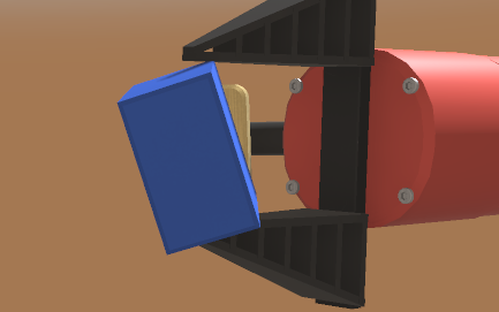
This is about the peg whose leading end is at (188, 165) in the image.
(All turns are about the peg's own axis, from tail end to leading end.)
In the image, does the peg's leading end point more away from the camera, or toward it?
Toward
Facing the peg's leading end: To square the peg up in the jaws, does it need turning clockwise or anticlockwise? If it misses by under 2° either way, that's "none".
Clockwise
